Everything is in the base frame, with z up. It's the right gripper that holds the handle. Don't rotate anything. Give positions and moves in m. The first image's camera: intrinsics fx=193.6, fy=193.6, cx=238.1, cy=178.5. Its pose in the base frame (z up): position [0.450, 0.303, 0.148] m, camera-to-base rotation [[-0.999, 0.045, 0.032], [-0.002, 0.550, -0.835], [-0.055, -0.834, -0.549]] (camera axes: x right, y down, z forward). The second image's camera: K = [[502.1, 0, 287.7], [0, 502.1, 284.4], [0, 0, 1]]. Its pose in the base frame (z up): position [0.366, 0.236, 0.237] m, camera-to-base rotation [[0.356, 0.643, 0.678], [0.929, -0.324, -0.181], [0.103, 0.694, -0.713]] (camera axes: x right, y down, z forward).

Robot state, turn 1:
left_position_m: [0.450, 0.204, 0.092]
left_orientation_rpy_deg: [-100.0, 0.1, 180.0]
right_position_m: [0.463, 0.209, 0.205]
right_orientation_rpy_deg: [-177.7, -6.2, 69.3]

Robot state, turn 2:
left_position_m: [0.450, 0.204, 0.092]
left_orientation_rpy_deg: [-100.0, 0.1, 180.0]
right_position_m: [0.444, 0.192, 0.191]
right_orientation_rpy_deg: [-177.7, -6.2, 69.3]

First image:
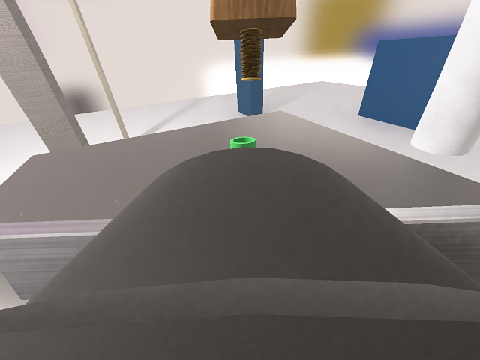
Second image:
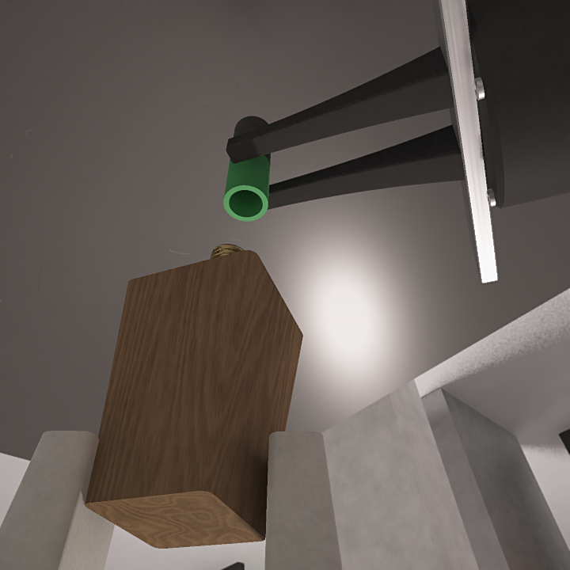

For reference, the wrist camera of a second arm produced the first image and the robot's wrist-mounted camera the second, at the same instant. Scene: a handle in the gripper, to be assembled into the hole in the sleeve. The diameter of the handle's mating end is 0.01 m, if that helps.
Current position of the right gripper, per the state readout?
[0.444, 0.192, 0.191]
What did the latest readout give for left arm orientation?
[-100.0, 0.1, 180.0]
